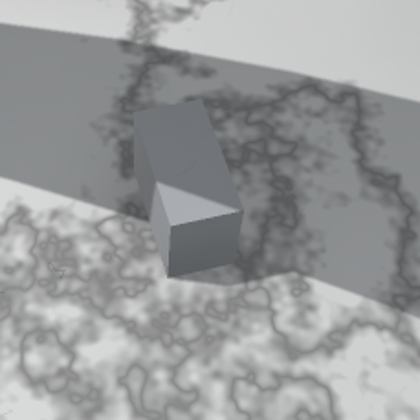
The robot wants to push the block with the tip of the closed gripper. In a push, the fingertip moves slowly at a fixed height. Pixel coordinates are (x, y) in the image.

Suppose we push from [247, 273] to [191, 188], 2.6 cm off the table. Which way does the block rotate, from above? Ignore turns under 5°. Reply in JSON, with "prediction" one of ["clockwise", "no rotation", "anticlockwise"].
{"prediction": "no rotation"}
